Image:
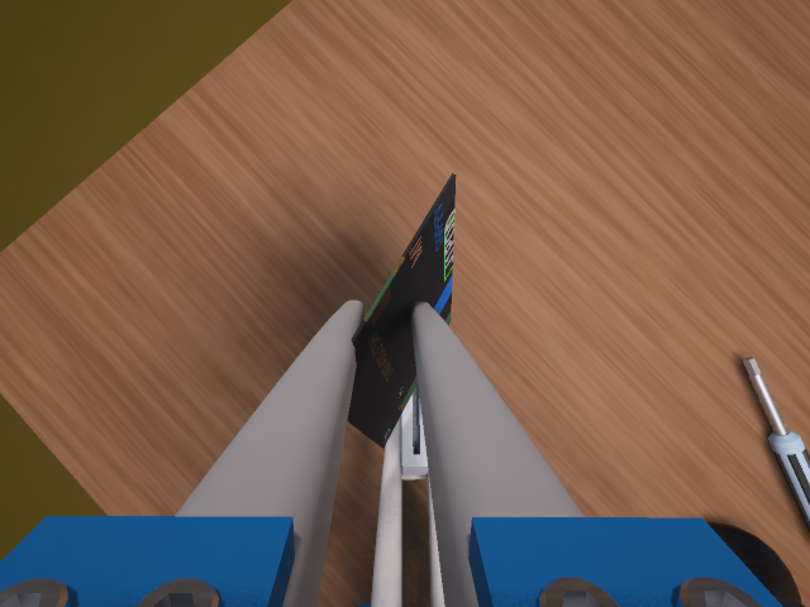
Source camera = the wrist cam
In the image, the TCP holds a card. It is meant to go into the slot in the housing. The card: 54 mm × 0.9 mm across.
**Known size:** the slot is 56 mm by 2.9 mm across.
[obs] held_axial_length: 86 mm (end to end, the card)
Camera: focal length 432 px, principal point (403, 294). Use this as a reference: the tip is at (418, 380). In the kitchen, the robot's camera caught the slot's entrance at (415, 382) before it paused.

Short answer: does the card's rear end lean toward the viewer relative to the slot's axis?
yes
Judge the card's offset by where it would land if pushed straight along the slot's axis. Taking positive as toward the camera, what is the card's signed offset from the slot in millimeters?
+3.9 mm
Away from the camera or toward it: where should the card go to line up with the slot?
Away from it
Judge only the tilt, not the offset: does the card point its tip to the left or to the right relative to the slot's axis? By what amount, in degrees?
5° right
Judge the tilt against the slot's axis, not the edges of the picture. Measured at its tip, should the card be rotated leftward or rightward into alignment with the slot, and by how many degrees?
Leftward, 5°
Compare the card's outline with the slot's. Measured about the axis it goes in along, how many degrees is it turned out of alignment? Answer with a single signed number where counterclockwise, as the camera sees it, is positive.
-29 degrees
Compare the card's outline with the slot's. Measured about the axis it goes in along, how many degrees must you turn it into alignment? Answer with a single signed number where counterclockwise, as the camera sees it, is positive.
+29 degrees
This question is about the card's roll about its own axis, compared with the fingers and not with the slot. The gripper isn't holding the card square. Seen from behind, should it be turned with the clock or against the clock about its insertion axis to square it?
It should be turned against the clock.
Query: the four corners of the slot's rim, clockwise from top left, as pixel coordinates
(411, 320), (417, 320), (420, 454), (413, 454)
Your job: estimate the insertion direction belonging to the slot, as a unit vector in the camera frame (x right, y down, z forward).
[-0.01, 0.46, 0.89]
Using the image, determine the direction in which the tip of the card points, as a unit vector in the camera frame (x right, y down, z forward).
[0.09, 0.42, 0.90]
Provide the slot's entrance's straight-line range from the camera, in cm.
18.2 cm
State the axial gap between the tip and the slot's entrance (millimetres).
17.0
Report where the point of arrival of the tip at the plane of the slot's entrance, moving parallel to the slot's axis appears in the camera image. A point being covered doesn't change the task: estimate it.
(416, 392)
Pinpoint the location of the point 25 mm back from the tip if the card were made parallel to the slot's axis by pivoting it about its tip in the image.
(420, 358)
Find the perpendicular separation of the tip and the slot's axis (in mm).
4.0
